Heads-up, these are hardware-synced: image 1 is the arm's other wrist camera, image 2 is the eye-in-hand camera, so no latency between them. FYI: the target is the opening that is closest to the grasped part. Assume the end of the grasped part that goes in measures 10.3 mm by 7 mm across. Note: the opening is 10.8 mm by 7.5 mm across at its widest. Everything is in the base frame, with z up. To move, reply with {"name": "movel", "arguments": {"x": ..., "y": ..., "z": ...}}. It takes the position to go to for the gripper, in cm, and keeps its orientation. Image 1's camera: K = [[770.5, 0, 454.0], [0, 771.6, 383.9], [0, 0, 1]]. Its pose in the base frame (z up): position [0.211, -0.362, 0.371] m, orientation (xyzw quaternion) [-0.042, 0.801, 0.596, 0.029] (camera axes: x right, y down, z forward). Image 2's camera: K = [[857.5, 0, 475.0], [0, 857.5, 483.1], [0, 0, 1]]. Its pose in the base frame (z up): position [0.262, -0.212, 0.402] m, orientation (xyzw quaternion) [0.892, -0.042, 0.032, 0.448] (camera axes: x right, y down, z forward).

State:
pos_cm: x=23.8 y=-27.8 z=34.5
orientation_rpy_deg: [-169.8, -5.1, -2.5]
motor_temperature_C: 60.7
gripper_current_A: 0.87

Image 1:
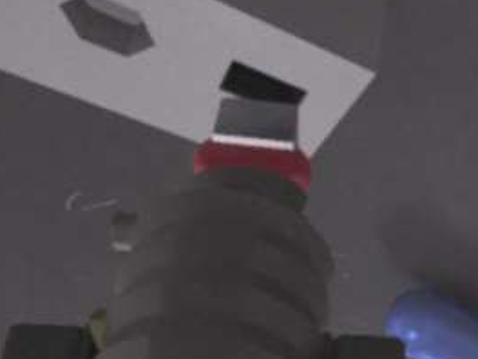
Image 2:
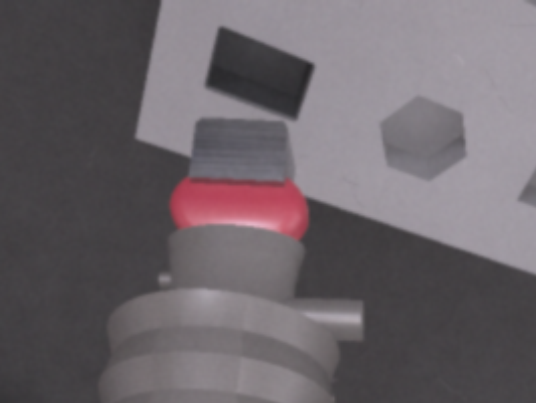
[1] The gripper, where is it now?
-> x=23.8 y=-27.8 z=34.5
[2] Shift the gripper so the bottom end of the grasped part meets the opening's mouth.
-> {"name": "movel", "arguments": {"x": 24.0, "y": -27.5, "z": 33.8}}
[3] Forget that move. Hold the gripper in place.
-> {"name": "movel", "arguments": {"x": 23.8, "y": -27.8, "z": 34.5}}
